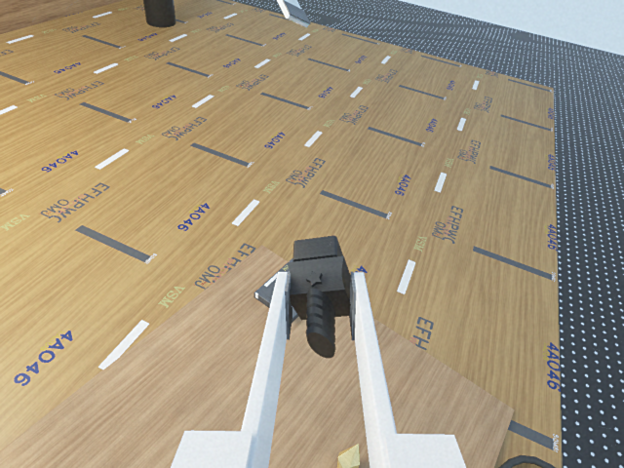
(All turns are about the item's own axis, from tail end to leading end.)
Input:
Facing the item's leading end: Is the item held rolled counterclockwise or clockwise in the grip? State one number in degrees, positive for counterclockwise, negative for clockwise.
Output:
-13
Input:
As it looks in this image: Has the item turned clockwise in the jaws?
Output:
No
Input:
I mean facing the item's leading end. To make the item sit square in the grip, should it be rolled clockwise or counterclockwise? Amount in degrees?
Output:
13 degrees counterclockwise
